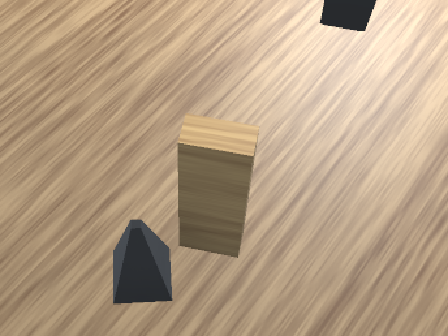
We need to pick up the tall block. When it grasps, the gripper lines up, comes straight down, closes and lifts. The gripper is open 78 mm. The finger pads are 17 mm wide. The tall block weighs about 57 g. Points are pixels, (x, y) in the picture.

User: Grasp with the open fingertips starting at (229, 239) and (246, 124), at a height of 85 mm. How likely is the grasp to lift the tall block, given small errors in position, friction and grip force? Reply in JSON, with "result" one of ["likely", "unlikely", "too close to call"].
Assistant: {"result": "likely"}
